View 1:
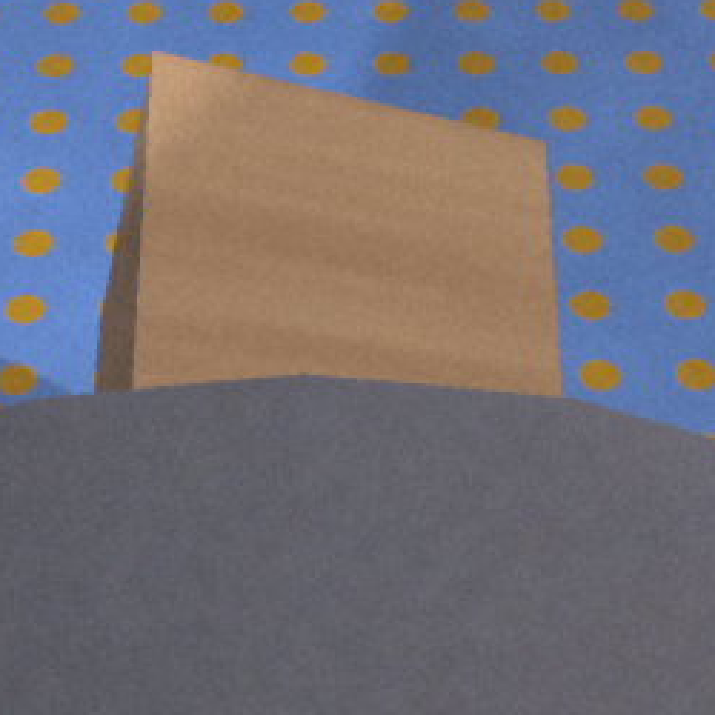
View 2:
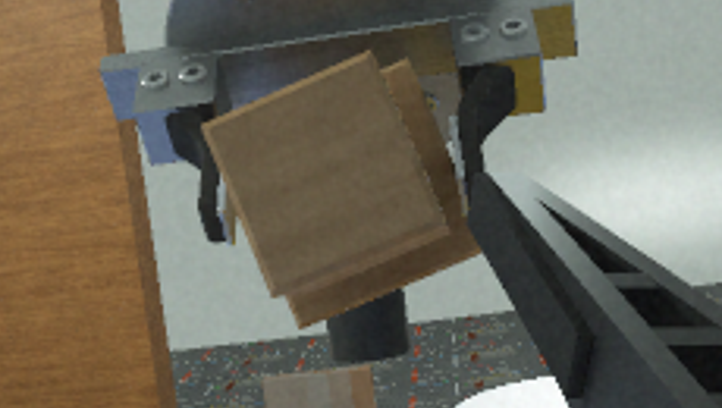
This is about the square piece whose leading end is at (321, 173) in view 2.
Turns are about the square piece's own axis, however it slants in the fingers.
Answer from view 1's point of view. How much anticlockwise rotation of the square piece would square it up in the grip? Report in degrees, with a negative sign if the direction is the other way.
16
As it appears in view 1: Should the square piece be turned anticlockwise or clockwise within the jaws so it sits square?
Anticlockwise
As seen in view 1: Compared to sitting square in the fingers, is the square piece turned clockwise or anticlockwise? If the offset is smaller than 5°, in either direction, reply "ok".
Clockwise
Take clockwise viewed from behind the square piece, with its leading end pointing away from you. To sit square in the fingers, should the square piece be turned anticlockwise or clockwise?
Anticlockwise
